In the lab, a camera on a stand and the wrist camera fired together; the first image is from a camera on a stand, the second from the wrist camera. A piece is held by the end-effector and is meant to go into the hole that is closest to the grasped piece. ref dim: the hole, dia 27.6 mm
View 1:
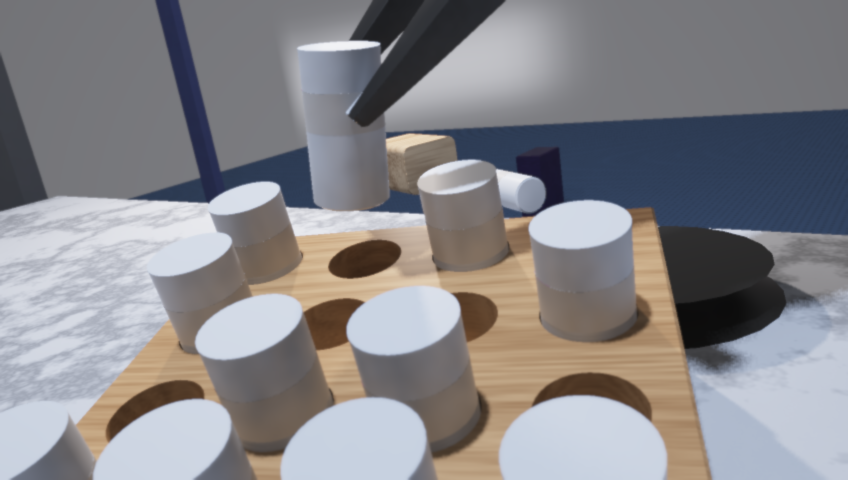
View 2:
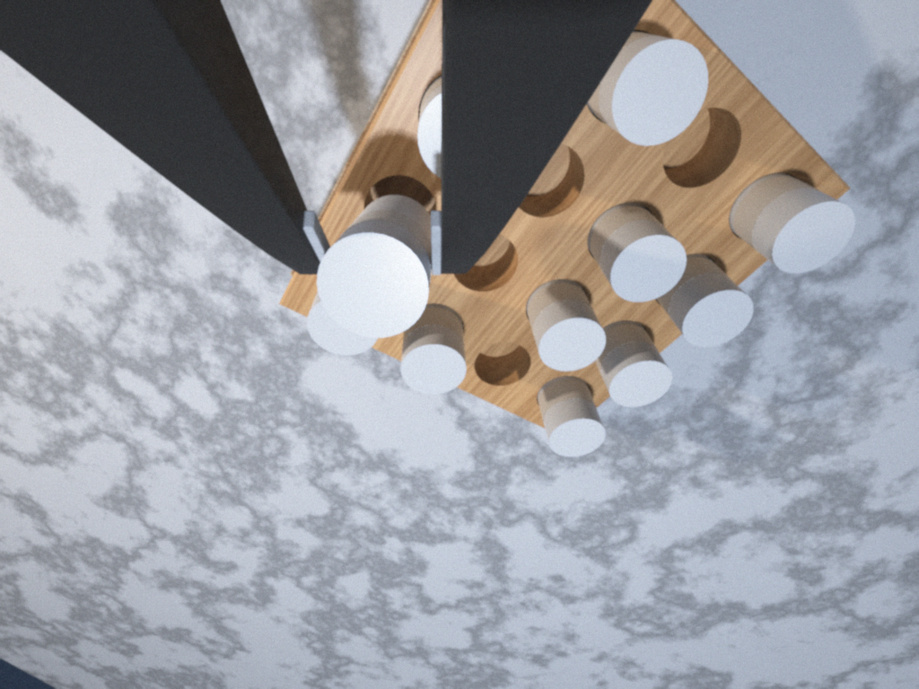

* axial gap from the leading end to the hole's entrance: 23.5 mm
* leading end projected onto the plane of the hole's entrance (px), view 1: (367, 257)
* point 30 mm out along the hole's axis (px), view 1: (344, 184)
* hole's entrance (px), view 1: (364, 258)
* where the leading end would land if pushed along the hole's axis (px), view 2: (400, 209)
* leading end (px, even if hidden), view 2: (397, 234)
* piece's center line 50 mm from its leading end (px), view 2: (374, 285)
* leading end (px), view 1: (352, 200)
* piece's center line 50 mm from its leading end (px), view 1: (339, 53)

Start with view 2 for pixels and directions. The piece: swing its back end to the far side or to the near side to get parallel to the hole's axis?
far side

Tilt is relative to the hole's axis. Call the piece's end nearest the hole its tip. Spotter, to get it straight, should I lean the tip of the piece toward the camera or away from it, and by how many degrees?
Toward the camera, 10°
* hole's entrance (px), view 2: (400, 211)
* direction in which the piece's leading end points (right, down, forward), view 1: [0.04, 0.93, 0.37]
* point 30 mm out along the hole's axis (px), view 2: (395, 246)
